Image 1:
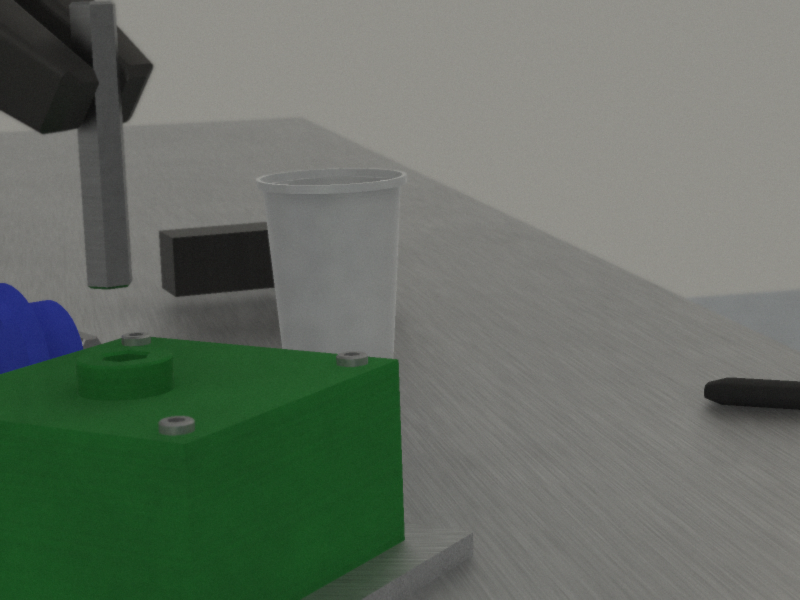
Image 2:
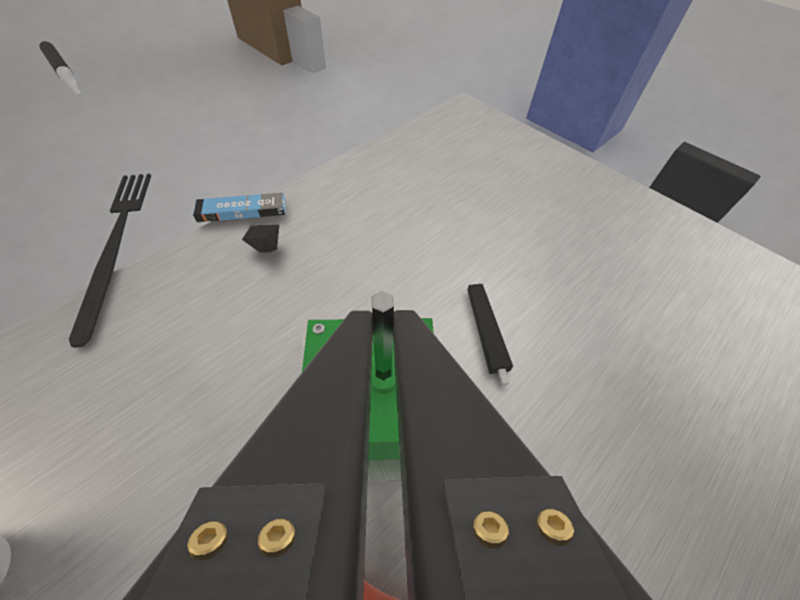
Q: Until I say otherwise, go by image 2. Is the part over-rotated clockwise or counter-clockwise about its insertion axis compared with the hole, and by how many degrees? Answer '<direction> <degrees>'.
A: counter-clockwise 3
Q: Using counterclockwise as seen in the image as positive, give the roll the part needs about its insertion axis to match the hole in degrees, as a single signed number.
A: -3
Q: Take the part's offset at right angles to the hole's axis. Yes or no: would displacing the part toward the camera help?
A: No
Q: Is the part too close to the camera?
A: Yes.
